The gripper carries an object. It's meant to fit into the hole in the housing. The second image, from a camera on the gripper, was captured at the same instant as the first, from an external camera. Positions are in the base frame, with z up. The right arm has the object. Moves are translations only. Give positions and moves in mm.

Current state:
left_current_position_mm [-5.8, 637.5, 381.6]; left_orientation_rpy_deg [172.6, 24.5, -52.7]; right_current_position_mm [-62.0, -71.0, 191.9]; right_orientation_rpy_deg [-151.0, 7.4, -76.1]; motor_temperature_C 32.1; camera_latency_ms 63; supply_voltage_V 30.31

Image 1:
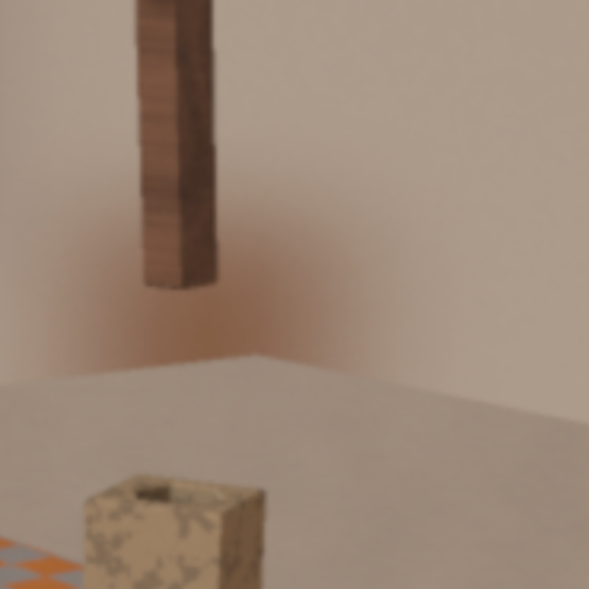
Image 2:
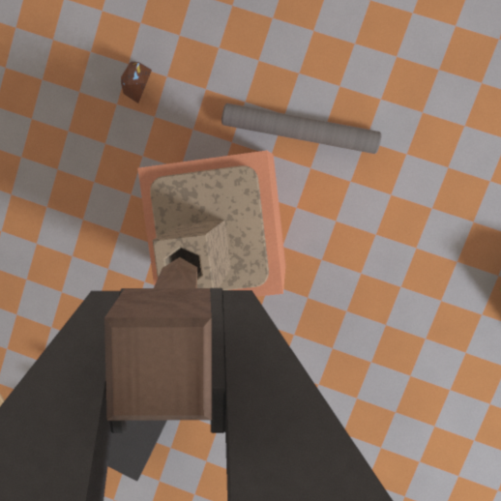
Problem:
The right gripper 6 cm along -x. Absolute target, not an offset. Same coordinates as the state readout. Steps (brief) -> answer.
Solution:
Now at [-62.0, -71.0, 191.9]
Move by [-60.0, 0.0, 0.0]
x: -62.0 - 60.0 = -122.0
y: -71.0 + 0.0 = -71.0
z: 191.9 + 0.0 = 191.9
Answer: [-122.0, -71.0, 191.9]
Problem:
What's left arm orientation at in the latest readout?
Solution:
[172.6, 24.5, -52.7]
